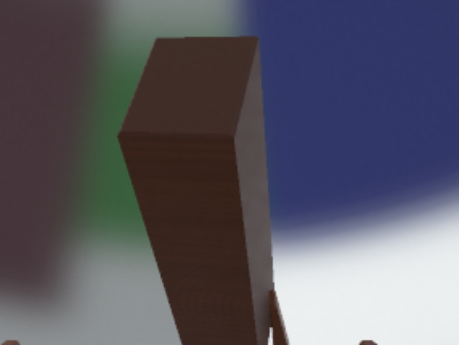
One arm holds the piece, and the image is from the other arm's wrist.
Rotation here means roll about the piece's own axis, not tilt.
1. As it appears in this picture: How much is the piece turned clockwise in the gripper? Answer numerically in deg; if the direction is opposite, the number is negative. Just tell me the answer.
+12
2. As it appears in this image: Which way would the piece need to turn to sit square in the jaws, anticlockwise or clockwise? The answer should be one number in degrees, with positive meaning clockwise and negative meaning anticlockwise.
-12
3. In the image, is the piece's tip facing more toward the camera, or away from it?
toward
